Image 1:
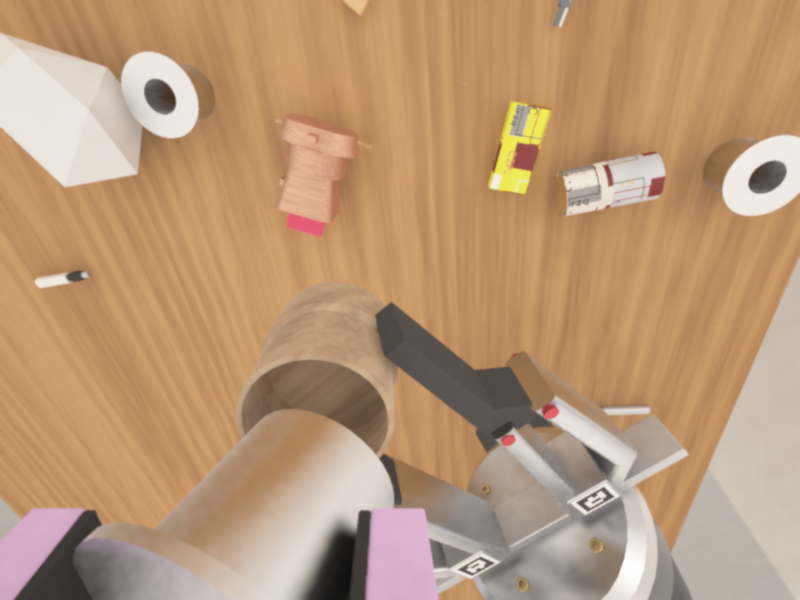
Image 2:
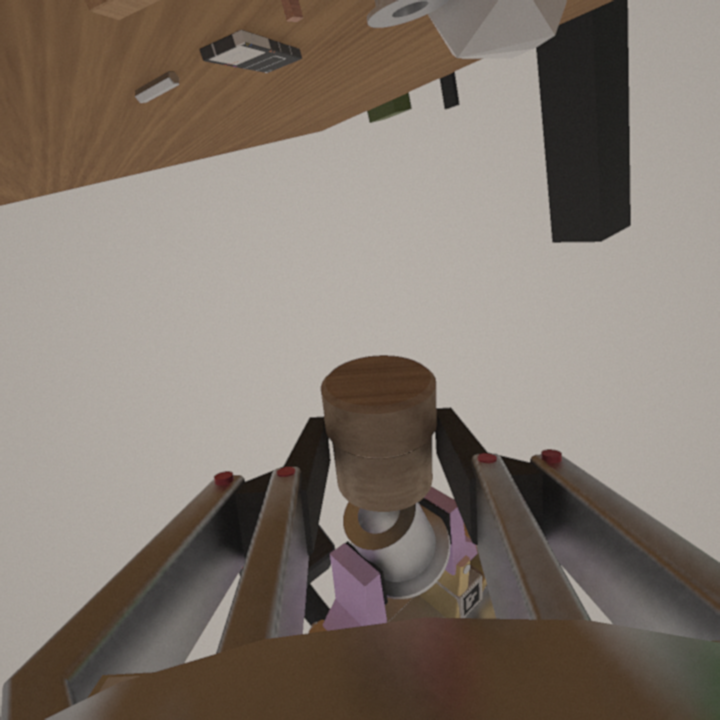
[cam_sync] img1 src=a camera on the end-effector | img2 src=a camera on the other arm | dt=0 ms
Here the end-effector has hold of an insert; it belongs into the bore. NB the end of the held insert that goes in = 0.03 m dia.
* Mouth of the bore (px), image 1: [315, 422]
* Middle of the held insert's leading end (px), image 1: [319, 475]
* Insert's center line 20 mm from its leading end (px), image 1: [247, 582]
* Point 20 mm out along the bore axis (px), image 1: [296, 497]
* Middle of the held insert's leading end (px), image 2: [378, 512]
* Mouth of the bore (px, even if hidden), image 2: [384, 476]
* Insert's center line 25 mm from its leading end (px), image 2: [399, 543]
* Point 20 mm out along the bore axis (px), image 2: [387, 516]
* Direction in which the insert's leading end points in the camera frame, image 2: [-0.38, -0.72, -0.58]
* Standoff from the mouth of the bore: 16 mm
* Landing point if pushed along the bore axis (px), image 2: [376, 479]
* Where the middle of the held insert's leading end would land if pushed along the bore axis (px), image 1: [330, 419]

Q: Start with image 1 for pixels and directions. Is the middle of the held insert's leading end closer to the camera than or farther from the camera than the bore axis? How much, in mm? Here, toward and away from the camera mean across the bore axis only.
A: Closer, 2 mm

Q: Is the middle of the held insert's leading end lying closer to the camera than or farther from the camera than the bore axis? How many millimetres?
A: Closer, 2 mm

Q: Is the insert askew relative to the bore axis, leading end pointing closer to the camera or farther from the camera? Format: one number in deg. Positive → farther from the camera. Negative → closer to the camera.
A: -8

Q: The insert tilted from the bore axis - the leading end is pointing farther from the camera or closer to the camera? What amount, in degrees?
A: Closer, 8°

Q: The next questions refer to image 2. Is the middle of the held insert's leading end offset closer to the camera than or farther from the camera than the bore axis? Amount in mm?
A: Closer, 1 mm

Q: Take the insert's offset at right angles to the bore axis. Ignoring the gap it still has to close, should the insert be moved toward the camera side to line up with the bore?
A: No
